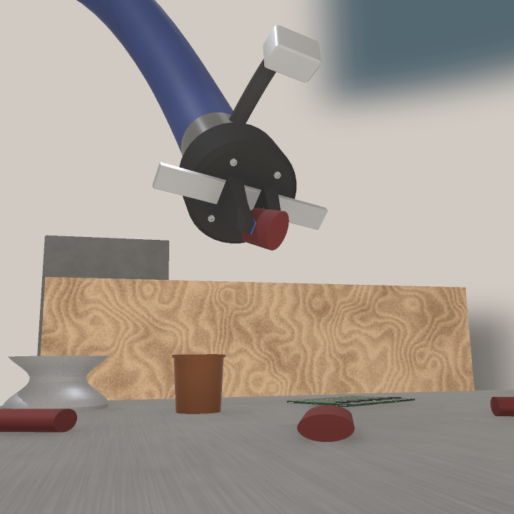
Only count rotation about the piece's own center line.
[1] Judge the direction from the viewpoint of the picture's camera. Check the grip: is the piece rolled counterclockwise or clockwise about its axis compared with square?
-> clockwise
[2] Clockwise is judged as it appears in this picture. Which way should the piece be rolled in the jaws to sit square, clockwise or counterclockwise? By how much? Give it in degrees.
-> counterclockwise, 8 deg
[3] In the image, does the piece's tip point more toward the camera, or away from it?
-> toward
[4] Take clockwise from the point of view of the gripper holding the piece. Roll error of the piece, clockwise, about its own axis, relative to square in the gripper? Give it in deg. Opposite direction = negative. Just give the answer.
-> -8
